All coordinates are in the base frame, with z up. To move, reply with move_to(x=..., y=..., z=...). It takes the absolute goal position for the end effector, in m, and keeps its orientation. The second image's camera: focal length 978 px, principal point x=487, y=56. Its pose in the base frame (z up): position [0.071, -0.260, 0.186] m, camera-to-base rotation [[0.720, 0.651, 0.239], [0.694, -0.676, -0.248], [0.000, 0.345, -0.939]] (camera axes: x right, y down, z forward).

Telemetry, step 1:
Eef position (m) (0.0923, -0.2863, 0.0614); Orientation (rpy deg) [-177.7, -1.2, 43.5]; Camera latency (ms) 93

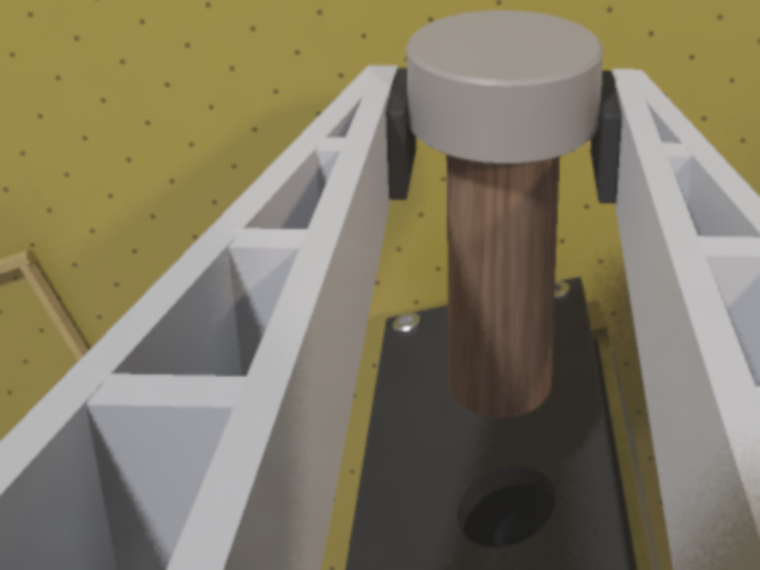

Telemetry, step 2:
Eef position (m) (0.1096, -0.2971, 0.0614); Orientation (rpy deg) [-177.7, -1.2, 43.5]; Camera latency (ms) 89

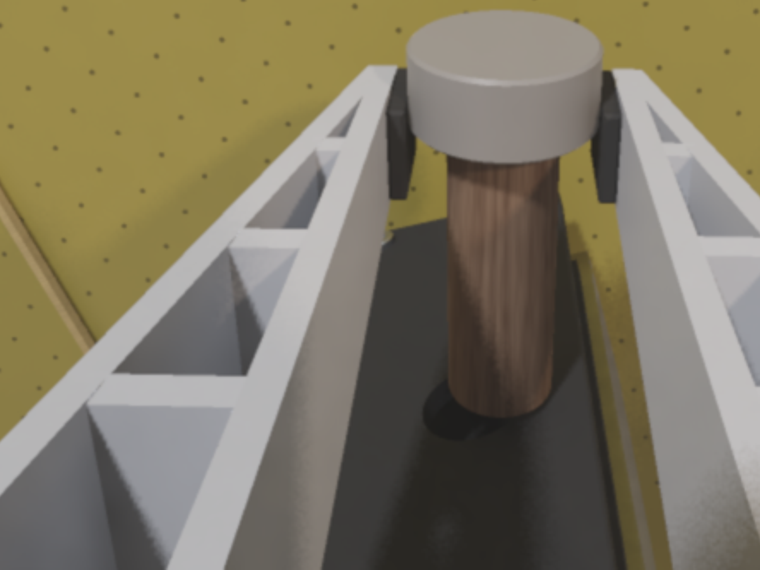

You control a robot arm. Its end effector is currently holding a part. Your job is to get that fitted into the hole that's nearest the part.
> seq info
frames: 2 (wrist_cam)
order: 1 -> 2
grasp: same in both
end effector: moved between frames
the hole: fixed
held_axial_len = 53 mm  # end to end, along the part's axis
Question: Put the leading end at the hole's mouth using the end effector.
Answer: move_to(x=0.1099, y=-0.3030, z=0.0605)
